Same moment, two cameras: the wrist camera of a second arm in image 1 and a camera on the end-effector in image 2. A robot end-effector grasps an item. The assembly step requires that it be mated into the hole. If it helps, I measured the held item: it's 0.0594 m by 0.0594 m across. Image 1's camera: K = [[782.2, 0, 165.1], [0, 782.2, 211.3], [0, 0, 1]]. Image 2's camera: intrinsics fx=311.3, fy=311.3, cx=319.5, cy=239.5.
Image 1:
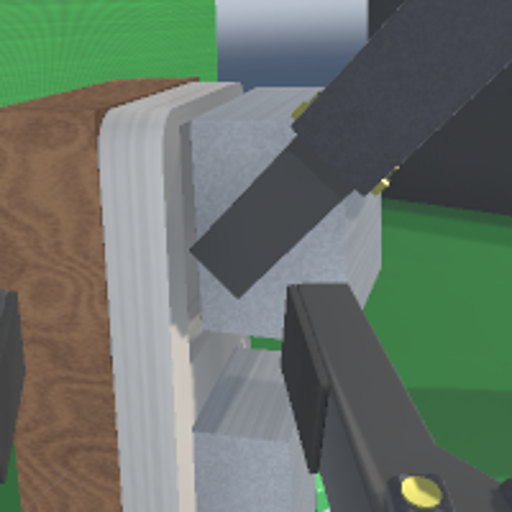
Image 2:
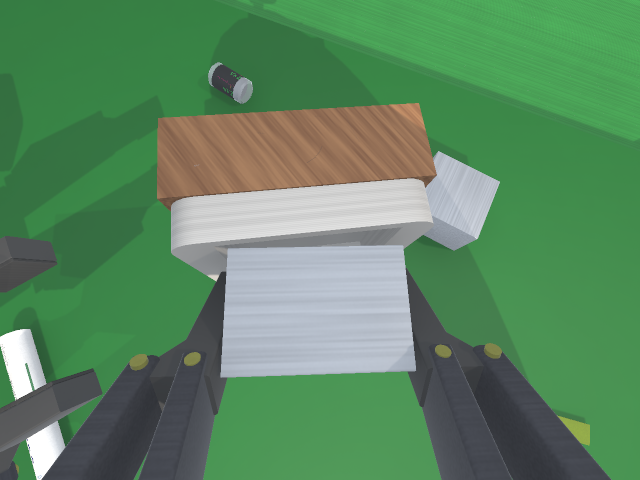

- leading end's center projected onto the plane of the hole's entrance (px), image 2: (313,254)
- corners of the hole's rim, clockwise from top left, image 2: (213,246), (402,227), (363,264), (244,277)
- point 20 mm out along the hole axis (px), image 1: (280,221)
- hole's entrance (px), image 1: (215,219)
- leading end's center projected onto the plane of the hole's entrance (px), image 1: (216,199)
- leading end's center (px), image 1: (231,199)
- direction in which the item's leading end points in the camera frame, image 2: [-0.03, -0.96, 0.28]
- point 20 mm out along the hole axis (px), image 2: (313,302)
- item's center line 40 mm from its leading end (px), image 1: (365,205)

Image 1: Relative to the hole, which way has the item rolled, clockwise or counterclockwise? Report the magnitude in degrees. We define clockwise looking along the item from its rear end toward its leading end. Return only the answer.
counterclockwise, 3 degrees

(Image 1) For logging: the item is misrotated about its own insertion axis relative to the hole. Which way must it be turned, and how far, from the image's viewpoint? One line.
clockwise 3 degrees

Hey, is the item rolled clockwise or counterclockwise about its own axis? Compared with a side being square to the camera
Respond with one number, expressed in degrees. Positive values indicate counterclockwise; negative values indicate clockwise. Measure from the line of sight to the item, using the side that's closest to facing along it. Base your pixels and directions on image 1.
+16

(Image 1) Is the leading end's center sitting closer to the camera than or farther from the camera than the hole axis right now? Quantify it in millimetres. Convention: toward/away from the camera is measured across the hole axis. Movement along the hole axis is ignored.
farther, 1.0 mm

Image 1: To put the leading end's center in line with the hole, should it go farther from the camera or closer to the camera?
closer
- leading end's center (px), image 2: (315,264)
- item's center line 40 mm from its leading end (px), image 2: (317,363)

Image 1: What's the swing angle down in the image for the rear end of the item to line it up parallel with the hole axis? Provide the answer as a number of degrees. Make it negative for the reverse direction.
-1
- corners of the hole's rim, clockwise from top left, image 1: (179,125), (236,97), (241,286), (189,367)
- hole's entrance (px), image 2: (307,257)

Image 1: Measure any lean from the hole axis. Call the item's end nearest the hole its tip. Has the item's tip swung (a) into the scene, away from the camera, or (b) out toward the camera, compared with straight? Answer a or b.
a

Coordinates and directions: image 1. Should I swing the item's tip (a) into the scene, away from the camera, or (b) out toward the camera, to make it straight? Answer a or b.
b
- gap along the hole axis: 4.5 mm
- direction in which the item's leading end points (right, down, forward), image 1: [-0.92, -0.05, 0.40]

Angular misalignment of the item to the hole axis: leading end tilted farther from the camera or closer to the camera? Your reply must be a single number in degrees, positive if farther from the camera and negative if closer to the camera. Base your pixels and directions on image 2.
+1
